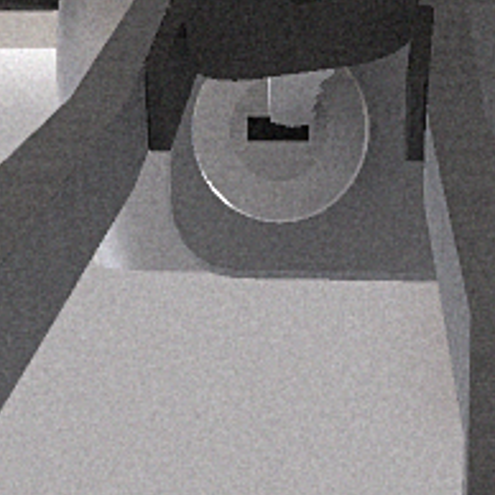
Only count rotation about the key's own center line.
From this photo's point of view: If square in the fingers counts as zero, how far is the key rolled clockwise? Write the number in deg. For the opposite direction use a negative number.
-13
